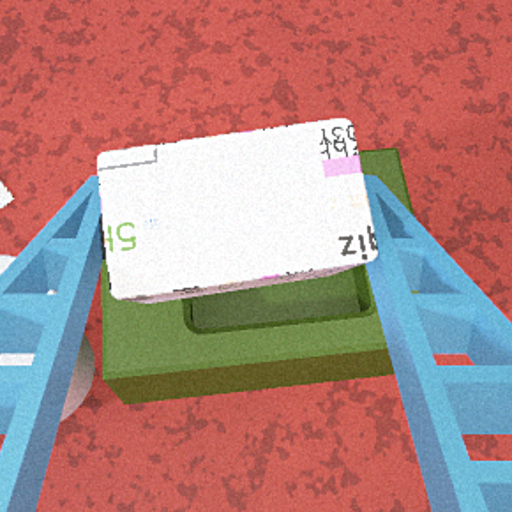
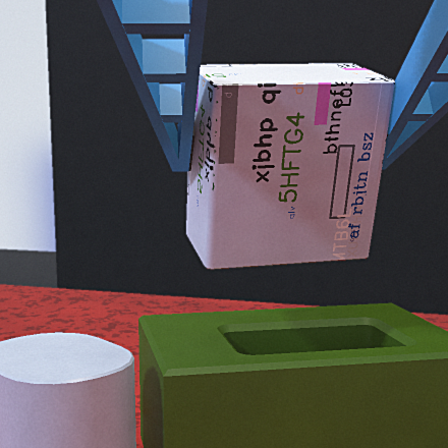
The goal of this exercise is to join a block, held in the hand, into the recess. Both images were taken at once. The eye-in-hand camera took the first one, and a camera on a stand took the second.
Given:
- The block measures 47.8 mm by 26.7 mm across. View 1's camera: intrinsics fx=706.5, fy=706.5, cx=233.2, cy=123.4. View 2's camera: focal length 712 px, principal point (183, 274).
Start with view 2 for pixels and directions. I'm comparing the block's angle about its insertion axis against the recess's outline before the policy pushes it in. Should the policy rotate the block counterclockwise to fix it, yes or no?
No.

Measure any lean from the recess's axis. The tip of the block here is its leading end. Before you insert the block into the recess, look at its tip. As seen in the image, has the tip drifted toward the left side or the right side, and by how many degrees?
The left side, 4 degrees

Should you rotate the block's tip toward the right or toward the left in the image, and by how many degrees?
Toward the right, 4°

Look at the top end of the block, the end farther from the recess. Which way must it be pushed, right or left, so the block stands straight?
Left

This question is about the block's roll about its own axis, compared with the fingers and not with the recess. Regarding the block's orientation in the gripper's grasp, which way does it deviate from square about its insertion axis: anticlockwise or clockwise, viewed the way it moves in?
Anticlockwise

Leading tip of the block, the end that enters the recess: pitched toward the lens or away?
Away

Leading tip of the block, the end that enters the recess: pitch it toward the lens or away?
Toward the lens

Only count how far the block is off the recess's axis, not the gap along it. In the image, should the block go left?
No

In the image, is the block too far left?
Yes

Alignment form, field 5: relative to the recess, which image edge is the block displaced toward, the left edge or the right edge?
Left edge

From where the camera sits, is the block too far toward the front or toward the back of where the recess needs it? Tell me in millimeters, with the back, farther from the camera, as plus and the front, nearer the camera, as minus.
-3.7 mm

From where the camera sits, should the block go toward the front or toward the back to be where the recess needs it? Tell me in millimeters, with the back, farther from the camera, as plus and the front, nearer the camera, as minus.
+3.7 mm
